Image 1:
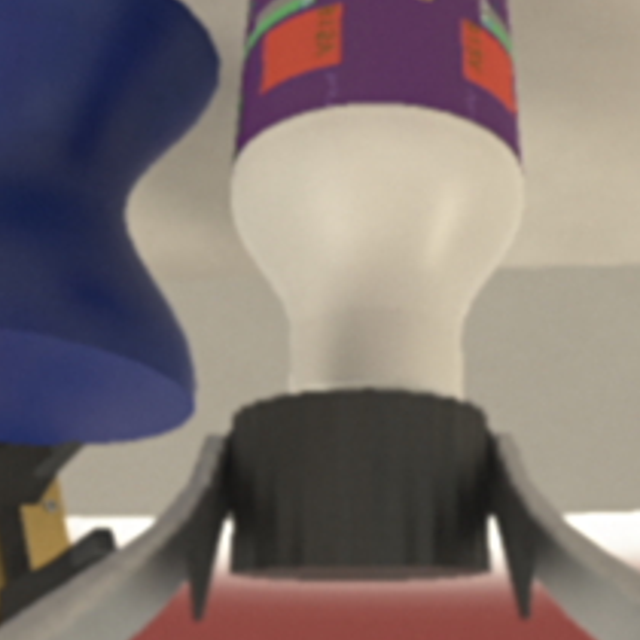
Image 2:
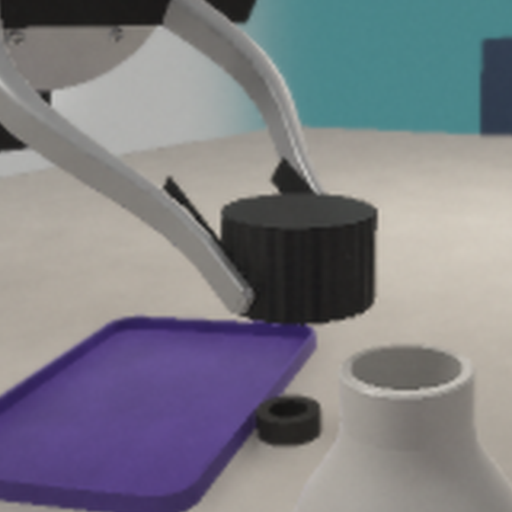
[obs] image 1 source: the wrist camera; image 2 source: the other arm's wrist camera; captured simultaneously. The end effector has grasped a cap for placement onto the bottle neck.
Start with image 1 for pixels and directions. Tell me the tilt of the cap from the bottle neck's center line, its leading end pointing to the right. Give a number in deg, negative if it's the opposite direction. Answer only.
-1
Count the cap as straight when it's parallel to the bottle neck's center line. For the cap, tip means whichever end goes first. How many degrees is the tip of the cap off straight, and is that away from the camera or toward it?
3°, toward the camera
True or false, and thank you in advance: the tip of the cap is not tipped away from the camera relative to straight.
True
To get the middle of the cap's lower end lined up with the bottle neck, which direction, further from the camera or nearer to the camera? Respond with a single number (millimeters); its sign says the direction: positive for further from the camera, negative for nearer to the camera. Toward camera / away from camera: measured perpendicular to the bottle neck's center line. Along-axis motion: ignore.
31.7
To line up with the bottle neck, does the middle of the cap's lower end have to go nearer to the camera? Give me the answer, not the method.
No
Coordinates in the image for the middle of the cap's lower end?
(359, 420)
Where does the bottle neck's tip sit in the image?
(375, 406)
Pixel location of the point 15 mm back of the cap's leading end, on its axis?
(360, 520)
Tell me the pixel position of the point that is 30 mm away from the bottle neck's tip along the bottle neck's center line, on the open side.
(374, 567)
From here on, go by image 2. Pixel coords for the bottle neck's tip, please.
(406, 367)
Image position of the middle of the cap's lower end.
(299, 298)
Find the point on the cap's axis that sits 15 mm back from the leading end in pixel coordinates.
(299, 241)
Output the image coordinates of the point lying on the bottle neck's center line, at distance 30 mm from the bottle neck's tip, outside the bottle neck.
(404, 243)
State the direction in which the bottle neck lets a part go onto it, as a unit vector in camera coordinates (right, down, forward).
[0.04, 0.95, 0.30]
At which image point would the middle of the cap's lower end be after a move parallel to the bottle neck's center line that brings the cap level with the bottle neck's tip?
(302, 342)
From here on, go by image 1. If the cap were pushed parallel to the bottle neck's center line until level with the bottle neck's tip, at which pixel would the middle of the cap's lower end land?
(360, 347)
